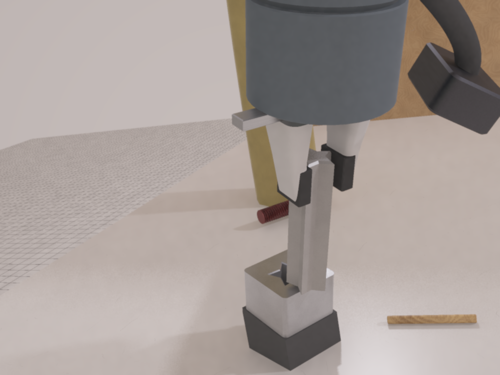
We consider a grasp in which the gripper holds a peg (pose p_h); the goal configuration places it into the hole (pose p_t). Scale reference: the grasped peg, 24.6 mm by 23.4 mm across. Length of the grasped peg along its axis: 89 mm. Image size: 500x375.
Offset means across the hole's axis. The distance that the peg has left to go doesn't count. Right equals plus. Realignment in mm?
-10.8 mm

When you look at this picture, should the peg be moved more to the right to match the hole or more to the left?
left

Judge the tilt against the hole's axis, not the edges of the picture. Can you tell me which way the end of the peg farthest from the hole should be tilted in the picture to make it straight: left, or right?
Left

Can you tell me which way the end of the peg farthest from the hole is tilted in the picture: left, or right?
Right

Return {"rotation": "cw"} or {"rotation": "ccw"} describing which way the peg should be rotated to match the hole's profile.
{"rotation": "ccw"}

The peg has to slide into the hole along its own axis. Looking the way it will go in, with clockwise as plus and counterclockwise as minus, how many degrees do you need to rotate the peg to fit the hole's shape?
-5°

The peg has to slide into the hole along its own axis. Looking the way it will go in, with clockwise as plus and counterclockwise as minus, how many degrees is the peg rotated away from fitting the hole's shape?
+5°

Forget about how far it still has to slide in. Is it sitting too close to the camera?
Yes

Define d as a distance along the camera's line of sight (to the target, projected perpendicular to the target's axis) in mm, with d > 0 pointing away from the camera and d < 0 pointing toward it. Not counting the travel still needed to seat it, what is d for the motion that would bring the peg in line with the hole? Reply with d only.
13.4

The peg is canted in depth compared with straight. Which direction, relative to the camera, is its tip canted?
Away from the camera

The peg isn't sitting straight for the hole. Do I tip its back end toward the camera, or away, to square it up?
Away

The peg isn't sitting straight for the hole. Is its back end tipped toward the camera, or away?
Toward
